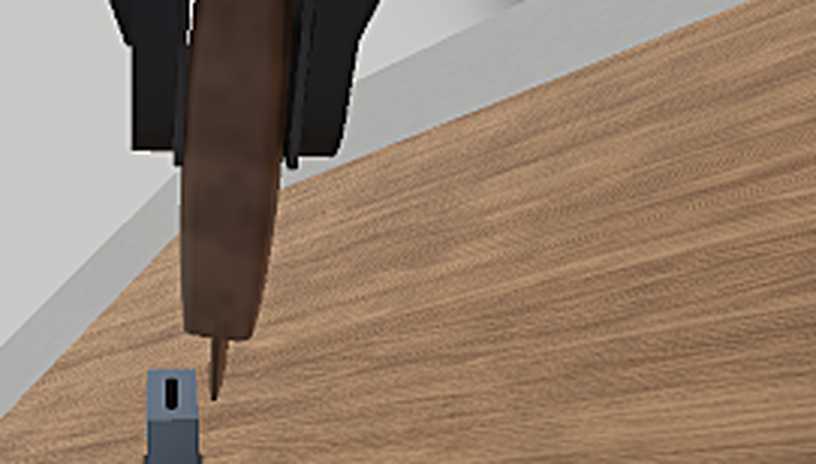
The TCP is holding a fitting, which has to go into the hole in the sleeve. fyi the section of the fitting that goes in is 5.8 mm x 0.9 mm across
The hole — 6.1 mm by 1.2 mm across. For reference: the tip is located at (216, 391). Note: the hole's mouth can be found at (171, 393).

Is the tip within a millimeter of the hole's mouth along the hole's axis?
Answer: yes

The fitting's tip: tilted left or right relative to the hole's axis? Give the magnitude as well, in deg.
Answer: 3 degrees left

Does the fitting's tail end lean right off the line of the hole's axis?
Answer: yes

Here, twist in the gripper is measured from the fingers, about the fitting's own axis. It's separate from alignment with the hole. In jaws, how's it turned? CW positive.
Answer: +13°

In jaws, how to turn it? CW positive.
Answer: -13°

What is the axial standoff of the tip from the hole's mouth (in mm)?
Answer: 0.2

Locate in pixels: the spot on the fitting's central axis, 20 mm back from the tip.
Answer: (231, 182)

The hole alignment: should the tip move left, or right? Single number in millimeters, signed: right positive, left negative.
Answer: -4.3

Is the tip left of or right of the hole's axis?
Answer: right

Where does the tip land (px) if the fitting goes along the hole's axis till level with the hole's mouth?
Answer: (216, 393)

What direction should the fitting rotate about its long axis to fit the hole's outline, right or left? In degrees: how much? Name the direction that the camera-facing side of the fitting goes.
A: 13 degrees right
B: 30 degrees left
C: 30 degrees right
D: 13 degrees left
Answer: A
